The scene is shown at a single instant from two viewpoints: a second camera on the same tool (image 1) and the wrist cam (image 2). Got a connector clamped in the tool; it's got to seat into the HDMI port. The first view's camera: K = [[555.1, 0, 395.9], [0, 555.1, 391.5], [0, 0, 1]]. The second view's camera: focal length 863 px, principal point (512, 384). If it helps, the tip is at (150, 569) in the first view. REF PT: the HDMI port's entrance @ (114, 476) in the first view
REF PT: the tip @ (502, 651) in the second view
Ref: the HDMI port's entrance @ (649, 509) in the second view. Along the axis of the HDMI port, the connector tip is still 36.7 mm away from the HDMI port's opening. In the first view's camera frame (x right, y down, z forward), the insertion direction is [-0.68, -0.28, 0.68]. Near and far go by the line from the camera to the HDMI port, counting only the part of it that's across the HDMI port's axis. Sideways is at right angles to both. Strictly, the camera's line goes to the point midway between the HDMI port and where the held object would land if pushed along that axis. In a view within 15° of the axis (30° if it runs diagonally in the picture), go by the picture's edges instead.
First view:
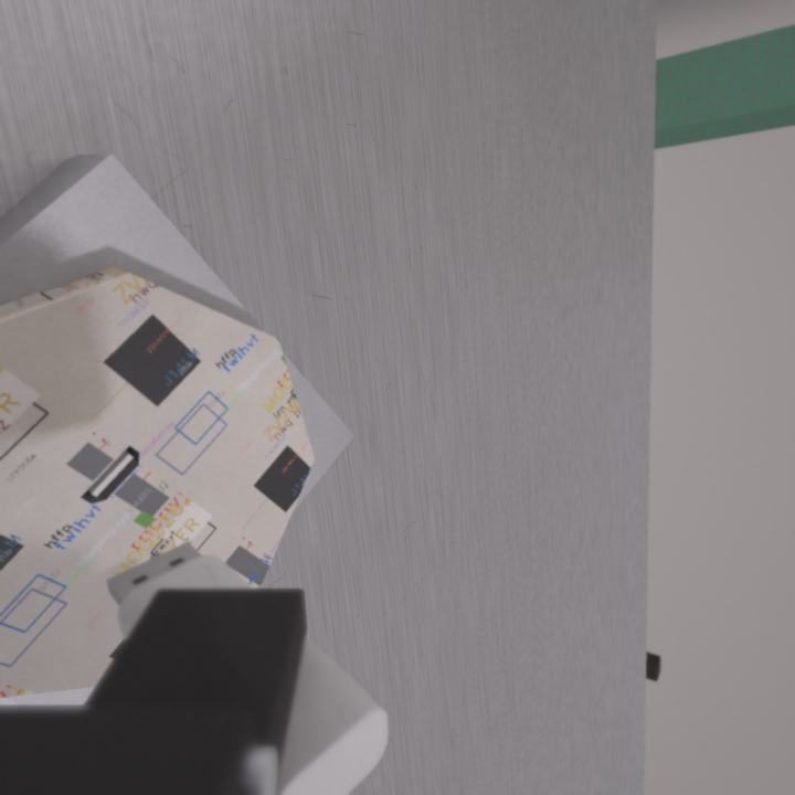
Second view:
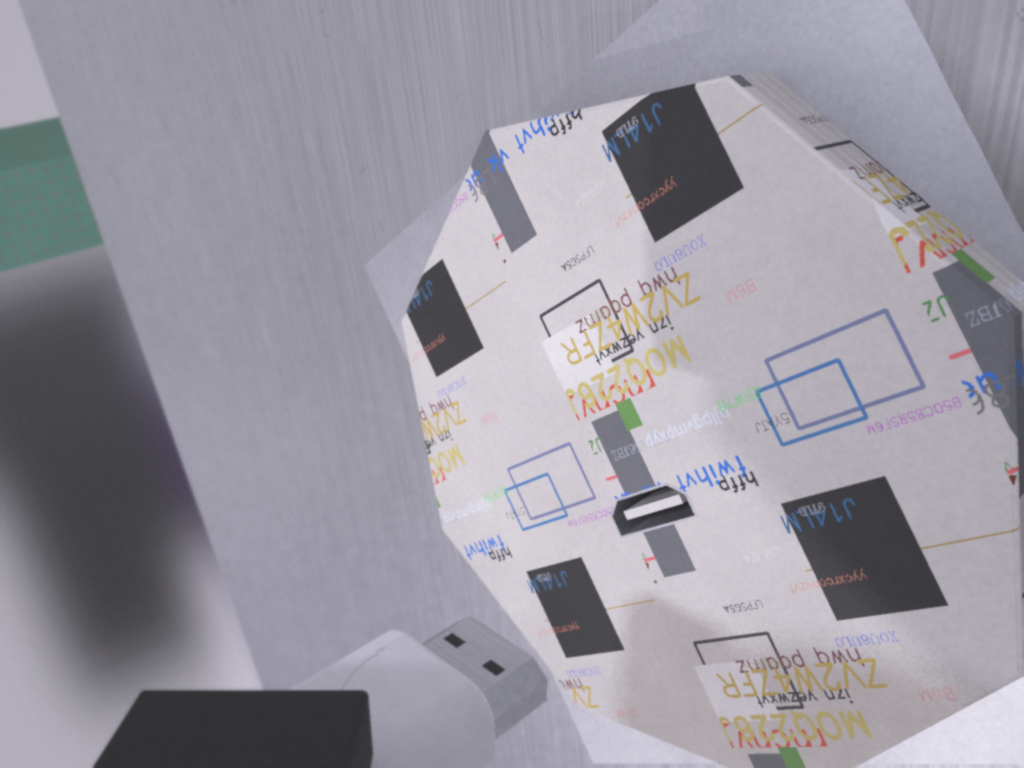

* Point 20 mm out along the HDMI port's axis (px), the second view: (559, 568)
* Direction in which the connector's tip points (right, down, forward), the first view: [-0.71, -0.25, 0.66]
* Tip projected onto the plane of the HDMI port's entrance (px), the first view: (86, 486)
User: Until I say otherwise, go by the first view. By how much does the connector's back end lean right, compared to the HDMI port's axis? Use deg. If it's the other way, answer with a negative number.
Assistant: +2
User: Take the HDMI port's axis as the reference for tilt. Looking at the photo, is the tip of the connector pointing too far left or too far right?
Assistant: It's pointing too far left.
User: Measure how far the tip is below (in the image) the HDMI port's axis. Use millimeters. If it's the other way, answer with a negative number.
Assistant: 0
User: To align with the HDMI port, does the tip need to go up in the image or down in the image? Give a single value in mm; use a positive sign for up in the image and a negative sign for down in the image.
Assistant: 0
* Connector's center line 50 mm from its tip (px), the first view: (332, 773)
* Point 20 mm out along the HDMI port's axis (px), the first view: (147, 514)
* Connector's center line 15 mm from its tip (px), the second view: (395, 724)
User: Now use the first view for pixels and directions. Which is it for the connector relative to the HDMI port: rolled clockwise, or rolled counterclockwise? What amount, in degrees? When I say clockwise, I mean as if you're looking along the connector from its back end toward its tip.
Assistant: Clockwise, 35°
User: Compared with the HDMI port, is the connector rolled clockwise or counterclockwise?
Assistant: Clockwise
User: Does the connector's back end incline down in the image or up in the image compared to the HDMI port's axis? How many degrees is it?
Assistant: Up, 1°
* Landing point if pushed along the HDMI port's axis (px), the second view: (683, 523)
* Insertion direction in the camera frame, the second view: [0.68, -0.28, 0.68]
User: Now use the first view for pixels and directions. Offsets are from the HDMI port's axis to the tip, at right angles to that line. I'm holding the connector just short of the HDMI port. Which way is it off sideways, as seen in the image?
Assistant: Left.
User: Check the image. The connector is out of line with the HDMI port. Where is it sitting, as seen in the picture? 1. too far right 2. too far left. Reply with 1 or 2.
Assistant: 2
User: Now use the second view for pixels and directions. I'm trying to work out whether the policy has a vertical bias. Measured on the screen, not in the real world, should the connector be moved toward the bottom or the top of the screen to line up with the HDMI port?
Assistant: Top
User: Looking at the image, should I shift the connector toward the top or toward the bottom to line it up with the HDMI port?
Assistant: Shift it toward the top of the image.
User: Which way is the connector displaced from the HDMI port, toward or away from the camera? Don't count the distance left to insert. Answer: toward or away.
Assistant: toward
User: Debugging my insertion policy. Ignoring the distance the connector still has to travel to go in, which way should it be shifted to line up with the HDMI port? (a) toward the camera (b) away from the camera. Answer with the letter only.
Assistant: b
